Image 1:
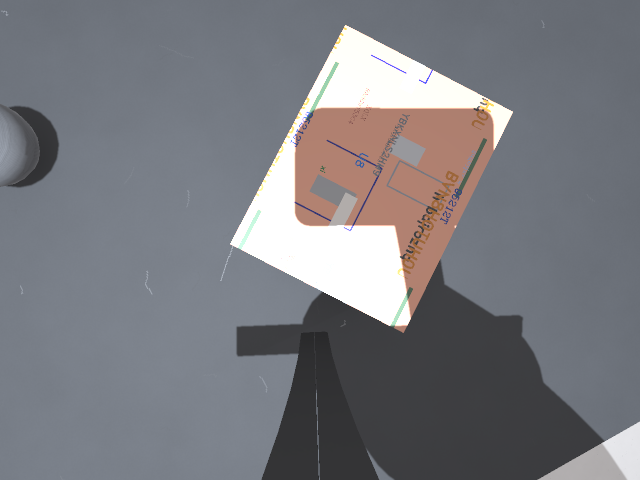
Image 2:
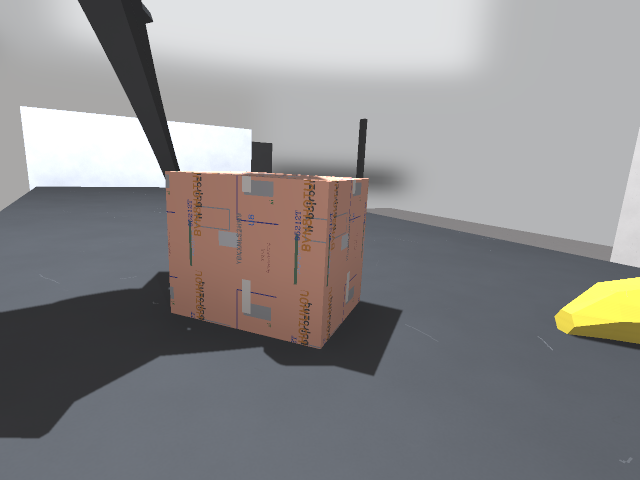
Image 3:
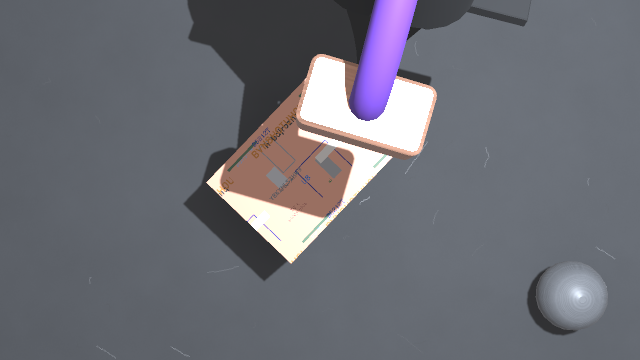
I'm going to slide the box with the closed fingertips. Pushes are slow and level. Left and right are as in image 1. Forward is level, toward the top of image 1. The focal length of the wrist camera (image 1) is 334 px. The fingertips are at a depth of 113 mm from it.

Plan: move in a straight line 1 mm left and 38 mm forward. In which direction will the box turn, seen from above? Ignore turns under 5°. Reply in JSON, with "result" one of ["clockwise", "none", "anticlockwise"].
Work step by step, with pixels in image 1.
The push goes from (314, 338) to (310, 227).
In image 1, it goes mostly up.
The center of mass is at (358, 195). Projected to the push's height, it's at (369, 181).
The push's line passes left of the center of mass.
Pushing up, left of the center of mass, turns it clockwise.
Answer: {"result": "clockwise"}

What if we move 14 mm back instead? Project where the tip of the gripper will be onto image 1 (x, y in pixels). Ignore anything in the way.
(314, 380)
